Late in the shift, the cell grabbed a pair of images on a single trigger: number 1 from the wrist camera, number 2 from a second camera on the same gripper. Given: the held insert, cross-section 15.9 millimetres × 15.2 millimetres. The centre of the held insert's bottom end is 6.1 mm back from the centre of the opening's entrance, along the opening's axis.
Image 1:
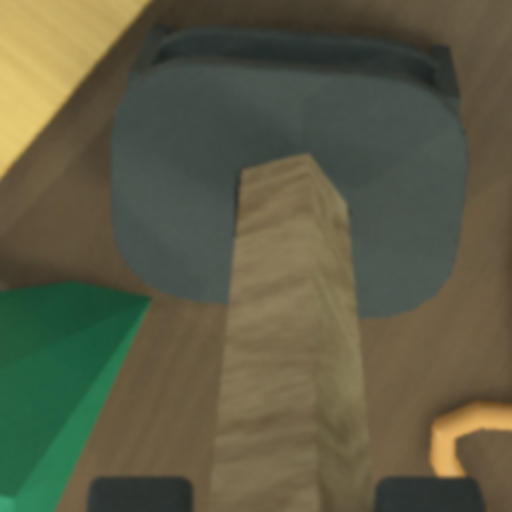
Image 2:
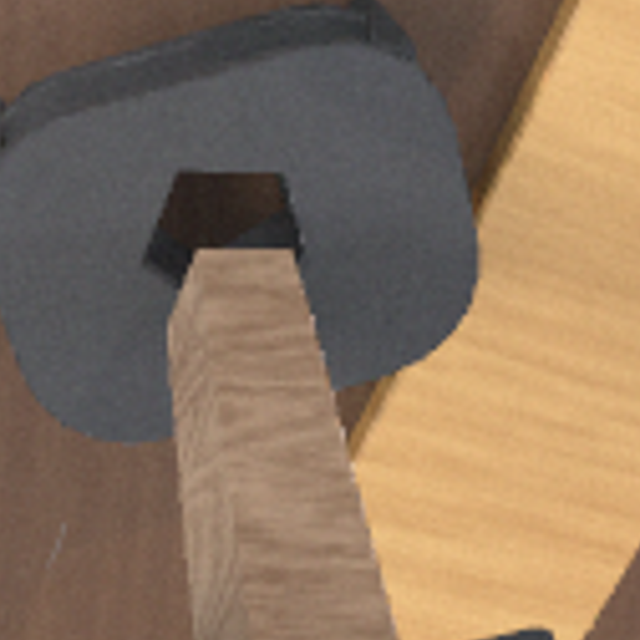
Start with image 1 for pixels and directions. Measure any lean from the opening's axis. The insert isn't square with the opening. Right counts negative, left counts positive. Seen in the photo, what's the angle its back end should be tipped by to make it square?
3°
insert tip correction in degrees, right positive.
3
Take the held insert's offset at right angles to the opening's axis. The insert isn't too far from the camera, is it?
No, it isn't.
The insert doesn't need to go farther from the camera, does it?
Yes, it does.
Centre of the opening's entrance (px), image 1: (286, 208)
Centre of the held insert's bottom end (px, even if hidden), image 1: (288, 199)
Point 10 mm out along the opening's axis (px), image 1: (282, 241)
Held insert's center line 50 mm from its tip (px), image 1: (286, 428)
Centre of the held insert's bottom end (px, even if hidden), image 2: (241, 303)
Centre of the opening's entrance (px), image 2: (226, 240)
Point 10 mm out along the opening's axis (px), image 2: (238, 278)
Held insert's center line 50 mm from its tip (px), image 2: (296, 599)
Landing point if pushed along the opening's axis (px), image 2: (233, 279)
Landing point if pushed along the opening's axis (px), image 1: (290, 180)
